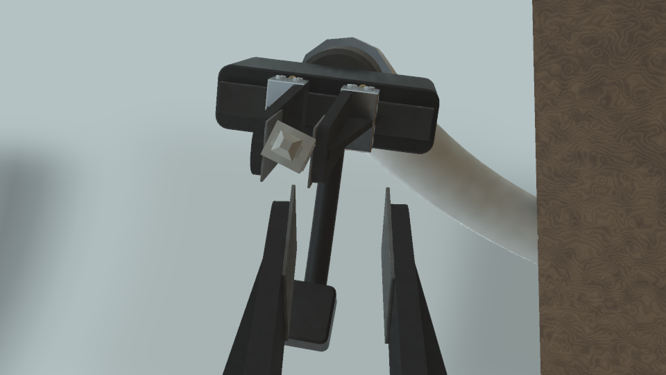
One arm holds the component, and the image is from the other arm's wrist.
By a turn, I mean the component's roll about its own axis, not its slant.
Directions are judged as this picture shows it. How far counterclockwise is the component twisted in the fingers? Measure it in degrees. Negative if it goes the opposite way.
-19
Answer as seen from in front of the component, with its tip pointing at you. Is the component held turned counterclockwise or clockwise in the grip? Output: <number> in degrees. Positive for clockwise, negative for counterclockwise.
19
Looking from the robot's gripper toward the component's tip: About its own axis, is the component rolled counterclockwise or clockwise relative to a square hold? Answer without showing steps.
counterclockwise
